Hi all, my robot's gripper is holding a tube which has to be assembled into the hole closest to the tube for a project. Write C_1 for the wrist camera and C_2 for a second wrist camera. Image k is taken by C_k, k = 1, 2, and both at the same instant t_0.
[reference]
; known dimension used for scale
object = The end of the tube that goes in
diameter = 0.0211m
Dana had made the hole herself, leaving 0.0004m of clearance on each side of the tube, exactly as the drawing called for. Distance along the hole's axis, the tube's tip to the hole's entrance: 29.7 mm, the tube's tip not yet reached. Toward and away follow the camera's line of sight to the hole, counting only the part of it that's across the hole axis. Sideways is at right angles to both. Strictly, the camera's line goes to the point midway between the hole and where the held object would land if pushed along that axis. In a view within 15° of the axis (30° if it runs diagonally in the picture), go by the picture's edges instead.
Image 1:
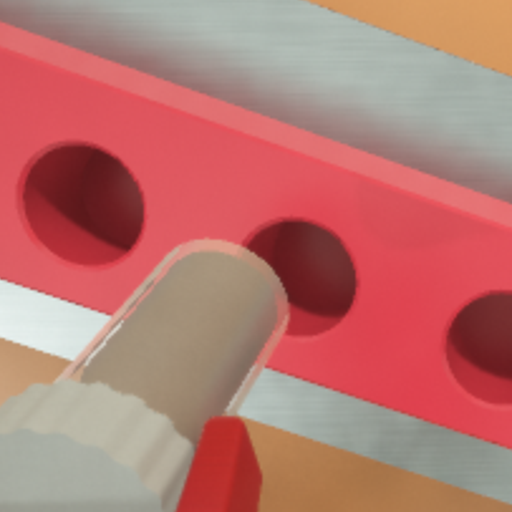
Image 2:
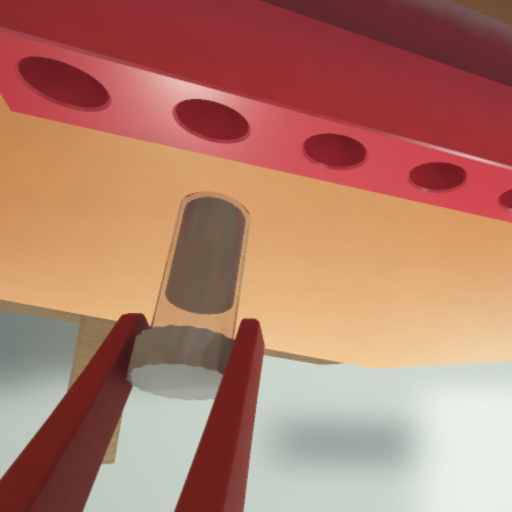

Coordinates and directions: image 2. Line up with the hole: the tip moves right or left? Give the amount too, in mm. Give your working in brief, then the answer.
Tip at (216, 212), hole at (212, 122)
Gap along the axis ≈ 29.7 mm
Pushed straight in, it lands at (227, 128)
Its miss has a component of 15.4 px right
Scale that way ≈ 3.38 px/mm
Offset = 15.4 / 3.38 = 4.6 mm
=> left, 4.6 mm

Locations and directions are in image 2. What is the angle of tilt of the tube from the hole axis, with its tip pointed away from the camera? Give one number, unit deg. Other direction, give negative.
16

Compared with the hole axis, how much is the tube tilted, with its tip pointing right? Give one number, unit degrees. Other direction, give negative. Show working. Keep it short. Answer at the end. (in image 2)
Tip at (216, 212)
50 mm back along its center line: (188, 360)
If it were straight, that would be at (195, 372)
The difference has a component of 8.8 px left
At about 3.93 px/mm, that's 8.8 / 3.93 = 2.2 mm
Its back end leans asin(2.2 / 50) = 3° that way, so its tip points right
=> 3
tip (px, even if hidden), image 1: (224, 298)
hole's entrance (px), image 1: (296, 280)
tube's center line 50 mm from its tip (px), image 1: (86, 489)
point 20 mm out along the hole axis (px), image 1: (267, 301)
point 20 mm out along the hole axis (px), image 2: (204, 179)
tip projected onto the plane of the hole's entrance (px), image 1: (274, 267)

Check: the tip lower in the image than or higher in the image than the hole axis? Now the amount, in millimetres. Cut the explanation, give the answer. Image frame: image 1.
higher, 2.5 mm

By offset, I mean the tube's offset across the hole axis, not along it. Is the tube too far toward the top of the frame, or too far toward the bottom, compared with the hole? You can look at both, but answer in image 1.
Too far toward the top
